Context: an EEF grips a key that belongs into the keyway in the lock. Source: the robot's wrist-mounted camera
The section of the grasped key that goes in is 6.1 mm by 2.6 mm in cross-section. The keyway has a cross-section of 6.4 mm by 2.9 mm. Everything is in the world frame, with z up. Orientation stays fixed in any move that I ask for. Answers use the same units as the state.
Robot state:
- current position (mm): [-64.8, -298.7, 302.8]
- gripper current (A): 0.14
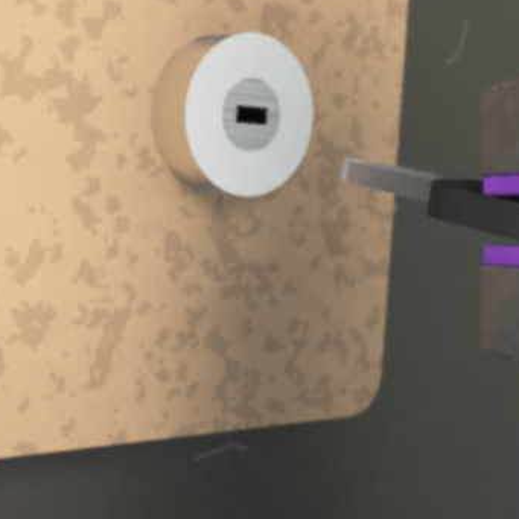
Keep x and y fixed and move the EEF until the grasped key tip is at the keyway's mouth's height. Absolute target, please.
[-64.8, -298.7, 260.1]
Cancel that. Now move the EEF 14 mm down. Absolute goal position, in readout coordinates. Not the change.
[-64.8, -298.7, 288.8]
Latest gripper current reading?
0.14 A
